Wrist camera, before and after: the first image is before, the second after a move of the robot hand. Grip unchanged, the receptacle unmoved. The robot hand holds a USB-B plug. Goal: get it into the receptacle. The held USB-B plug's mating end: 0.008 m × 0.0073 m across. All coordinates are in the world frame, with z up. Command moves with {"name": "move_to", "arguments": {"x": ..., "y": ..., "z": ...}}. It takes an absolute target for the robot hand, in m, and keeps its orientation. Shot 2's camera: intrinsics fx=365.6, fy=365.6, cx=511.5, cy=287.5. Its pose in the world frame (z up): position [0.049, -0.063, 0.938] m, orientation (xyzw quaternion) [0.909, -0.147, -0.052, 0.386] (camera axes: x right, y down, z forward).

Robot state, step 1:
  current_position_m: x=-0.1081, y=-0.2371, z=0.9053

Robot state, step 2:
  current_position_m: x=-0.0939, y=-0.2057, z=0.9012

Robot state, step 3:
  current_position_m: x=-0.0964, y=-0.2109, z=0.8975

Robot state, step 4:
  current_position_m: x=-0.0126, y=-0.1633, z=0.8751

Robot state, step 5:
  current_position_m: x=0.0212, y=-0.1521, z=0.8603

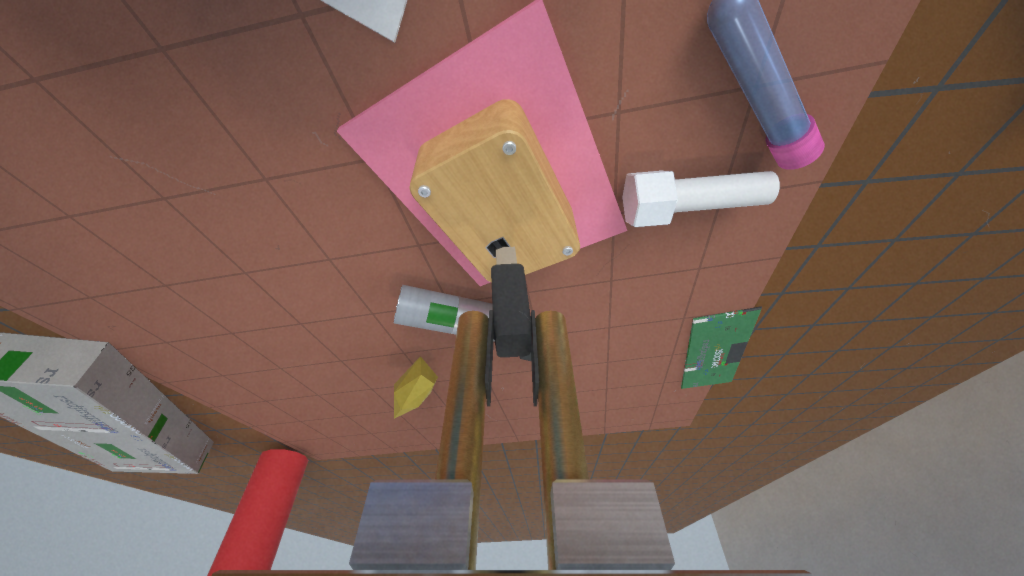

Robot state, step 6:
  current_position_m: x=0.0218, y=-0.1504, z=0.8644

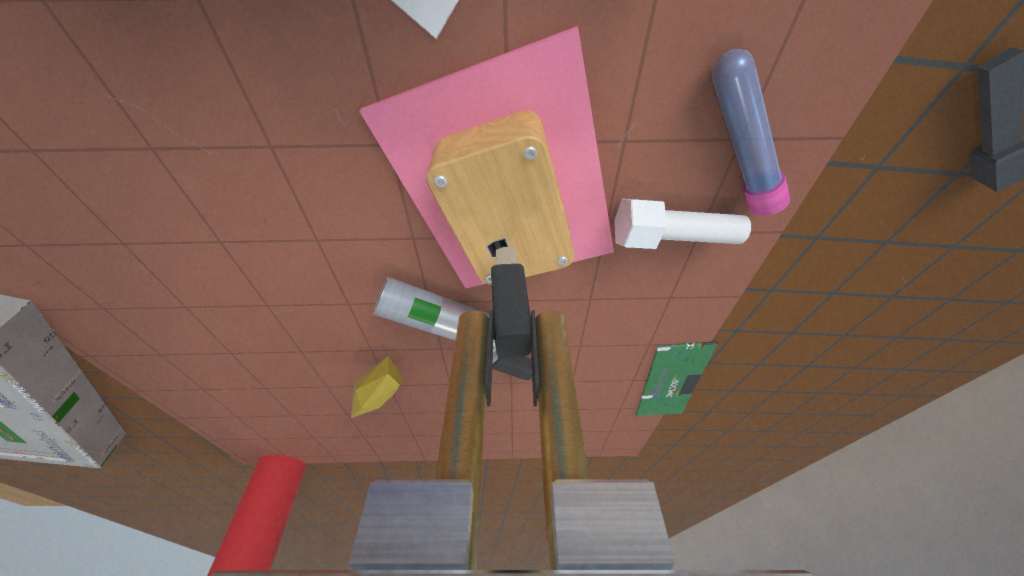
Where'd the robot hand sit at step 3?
x=-0.0964, y=-0.2109, z=0.8975
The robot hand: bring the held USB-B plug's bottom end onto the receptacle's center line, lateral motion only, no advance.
{"name": "move_to", "arguments": {"x": 0.0178, "y": -0.1541, "z": 0.8644}}
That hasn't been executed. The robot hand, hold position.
{"name": "move_to", "arguments": {"x": 0.0218, "y": -0.1504, "z": 0.8644}}
